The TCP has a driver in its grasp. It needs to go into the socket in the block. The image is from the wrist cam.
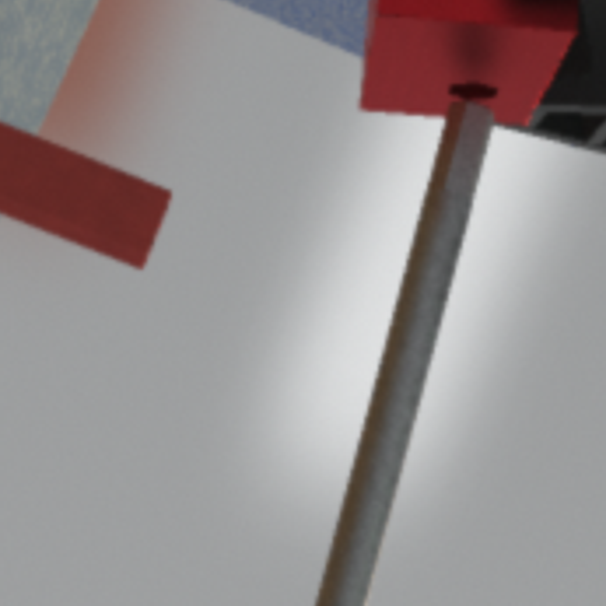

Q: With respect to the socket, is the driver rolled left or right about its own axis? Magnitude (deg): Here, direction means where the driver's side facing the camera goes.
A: Hard to tell from this view: somewhere between 25° left and 8° right. I'd look again from closer, or from another side.
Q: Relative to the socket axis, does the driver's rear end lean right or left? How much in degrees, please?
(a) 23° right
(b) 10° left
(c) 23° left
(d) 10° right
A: b
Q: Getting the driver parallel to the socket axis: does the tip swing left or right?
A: Left
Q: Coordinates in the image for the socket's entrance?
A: (473,91)
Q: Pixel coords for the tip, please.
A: (473,108)
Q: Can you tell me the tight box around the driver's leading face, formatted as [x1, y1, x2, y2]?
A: [450, 98, 495, 118]
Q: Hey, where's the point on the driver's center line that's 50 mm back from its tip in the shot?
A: (353,558)
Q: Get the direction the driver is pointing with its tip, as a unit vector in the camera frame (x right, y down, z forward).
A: [0.26, -0.97, 0.00]
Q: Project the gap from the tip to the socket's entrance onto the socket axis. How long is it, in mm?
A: 2 mm
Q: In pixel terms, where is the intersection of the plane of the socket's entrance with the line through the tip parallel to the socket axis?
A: (475,87)
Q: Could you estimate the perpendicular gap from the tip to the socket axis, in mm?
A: 1 mm
